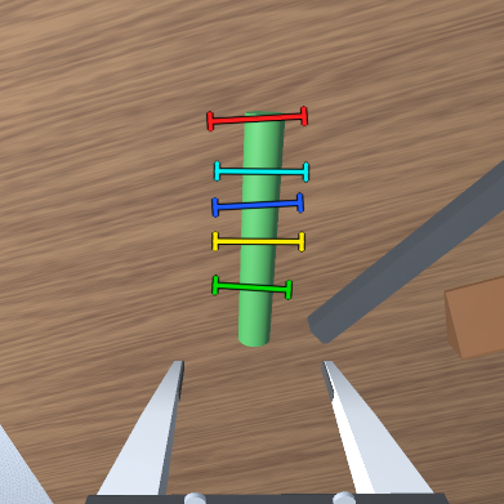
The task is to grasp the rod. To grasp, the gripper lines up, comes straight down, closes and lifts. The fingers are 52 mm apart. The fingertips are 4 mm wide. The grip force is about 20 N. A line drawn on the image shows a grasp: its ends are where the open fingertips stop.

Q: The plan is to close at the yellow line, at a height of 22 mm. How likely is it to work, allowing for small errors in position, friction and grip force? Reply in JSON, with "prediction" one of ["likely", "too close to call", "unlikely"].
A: {"prediction": "unlikely"}
